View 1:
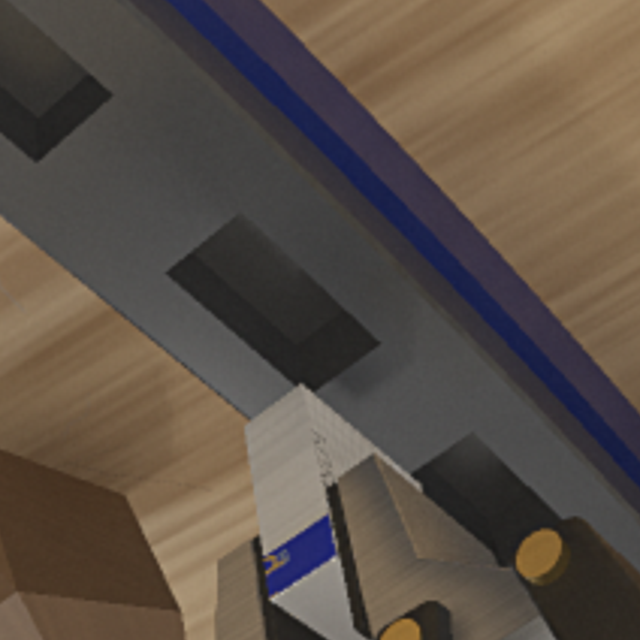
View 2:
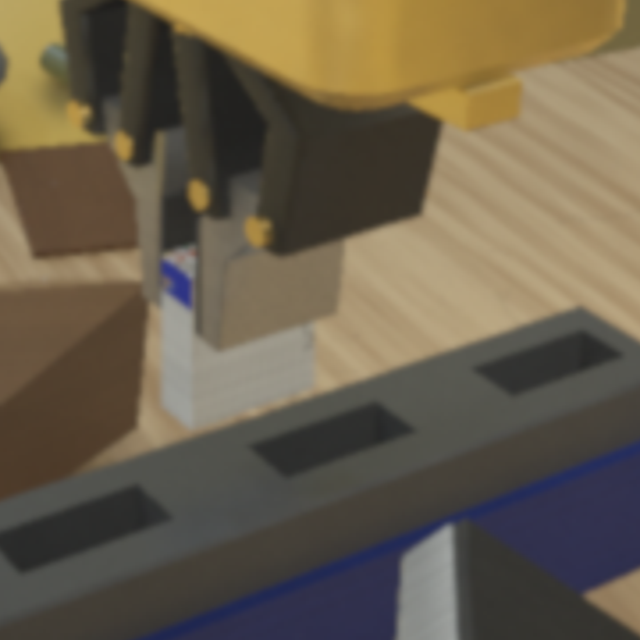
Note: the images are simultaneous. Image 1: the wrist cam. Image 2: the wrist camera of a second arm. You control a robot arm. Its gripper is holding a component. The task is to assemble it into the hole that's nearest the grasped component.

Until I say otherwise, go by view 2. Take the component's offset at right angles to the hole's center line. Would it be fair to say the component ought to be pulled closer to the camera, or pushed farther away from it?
pushed
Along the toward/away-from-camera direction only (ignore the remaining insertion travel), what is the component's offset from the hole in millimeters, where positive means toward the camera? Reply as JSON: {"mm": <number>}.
{"mm": 4.5}
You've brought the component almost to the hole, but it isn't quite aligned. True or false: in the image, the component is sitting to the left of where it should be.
True
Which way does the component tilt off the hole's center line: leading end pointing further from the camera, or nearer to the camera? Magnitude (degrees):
0°
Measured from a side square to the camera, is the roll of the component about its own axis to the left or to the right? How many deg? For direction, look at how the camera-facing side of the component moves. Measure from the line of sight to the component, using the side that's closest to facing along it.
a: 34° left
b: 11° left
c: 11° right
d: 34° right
d
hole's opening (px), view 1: (276, 309)
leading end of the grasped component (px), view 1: (335, 456)
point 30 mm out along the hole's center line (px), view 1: (311, 480)
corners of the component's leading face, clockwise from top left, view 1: (243, 425), (301, 383), (420, 484), (365, 521)
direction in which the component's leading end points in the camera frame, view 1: [0.00, -0.60, 0.80]
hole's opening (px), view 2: (332, 438)
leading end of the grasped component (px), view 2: (239, 397)
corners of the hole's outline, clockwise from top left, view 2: (246, 445), (376, 400), (418, 431), (286, 479)
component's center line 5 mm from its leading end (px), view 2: (239, 371)
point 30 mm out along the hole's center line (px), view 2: (337, 279)
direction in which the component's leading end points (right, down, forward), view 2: [-0.03, 0.93, 0.36]
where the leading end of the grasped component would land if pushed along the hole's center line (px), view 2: (238, 451)
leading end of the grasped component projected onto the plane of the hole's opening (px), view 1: (322, 401)
